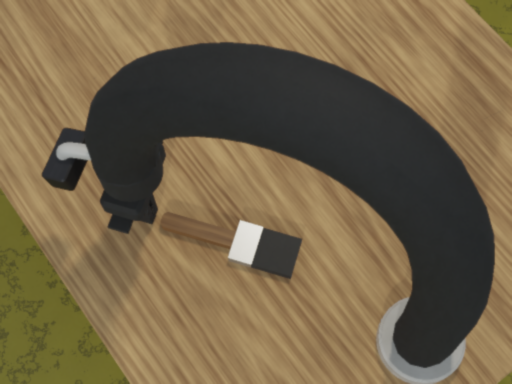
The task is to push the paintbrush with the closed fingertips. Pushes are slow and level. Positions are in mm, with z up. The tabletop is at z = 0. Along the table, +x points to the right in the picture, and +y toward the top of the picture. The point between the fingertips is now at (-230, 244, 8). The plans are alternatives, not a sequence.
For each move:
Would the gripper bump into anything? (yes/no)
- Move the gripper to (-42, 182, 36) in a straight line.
yes
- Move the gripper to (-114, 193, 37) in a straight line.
yes
